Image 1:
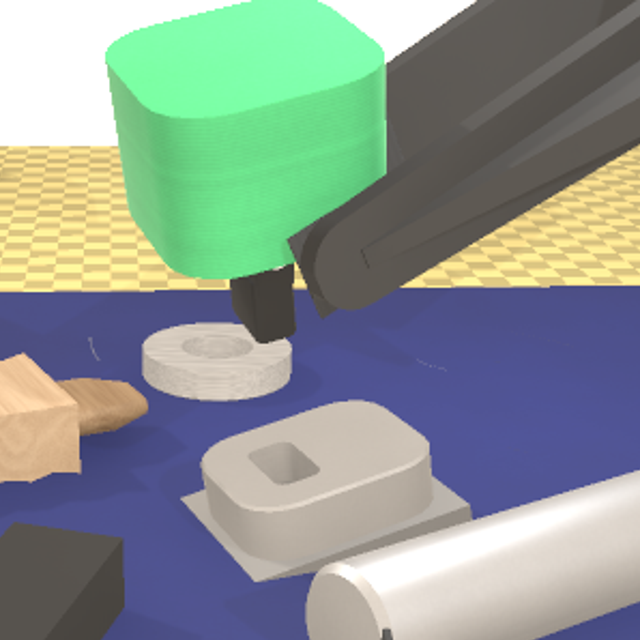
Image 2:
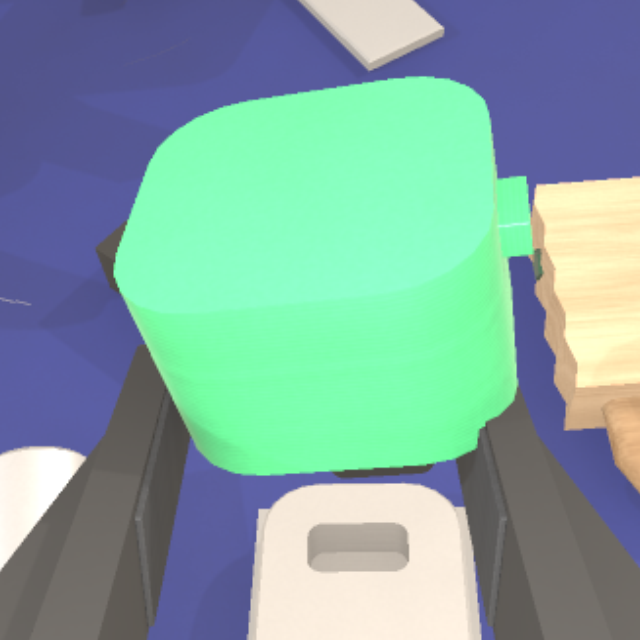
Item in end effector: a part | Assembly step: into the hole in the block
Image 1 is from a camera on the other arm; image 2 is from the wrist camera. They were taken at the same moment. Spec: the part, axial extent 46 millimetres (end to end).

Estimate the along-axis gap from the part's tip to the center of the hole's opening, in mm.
24.8 mm

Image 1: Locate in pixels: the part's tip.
[264, 321]

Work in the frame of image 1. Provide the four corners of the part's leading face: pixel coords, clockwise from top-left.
[231, 308], [268, 298], [297, 334], [259, 345]

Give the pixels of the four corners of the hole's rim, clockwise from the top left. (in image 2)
[308, 523], [407, 522], [409, 571], [306, 572]

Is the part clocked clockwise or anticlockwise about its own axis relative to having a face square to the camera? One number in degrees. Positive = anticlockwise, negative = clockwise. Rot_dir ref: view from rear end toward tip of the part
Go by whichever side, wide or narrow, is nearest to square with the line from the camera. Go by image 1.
19

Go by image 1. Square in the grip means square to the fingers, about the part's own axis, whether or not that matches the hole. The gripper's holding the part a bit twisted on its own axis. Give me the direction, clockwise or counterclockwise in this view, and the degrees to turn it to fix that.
Counterclockwise, 5°

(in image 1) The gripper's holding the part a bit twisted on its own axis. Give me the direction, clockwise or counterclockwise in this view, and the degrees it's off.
Clockwise, 5°

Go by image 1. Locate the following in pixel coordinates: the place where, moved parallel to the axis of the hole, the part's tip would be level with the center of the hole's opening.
[282, 450]

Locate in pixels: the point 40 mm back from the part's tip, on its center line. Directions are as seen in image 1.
[243, 90]

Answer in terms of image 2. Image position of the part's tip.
[383, 455]

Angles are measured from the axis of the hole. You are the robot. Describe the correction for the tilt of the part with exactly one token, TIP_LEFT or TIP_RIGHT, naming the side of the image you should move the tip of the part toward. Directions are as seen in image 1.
TIP_RIGHT

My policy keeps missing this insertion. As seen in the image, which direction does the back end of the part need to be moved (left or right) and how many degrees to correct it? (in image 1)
Left, 3 degrees

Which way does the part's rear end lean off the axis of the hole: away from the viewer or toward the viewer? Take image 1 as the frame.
Toward

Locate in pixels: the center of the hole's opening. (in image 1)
[283, 462]

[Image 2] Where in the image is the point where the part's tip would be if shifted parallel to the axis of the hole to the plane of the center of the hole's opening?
[386, 557]

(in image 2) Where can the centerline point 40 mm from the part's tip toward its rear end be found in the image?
[317, 225]

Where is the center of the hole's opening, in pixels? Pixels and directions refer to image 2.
[357, 546]

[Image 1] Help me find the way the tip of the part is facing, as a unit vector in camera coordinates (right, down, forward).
[0.12, 0.72, 0.69]

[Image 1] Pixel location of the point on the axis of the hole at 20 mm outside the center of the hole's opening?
[268, 359]

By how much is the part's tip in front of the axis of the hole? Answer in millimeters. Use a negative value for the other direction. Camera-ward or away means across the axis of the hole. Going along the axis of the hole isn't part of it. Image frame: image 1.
-4.7

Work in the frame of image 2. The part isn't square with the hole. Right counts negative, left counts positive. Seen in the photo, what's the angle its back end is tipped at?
10°

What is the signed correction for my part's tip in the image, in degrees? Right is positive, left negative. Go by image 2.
-10°
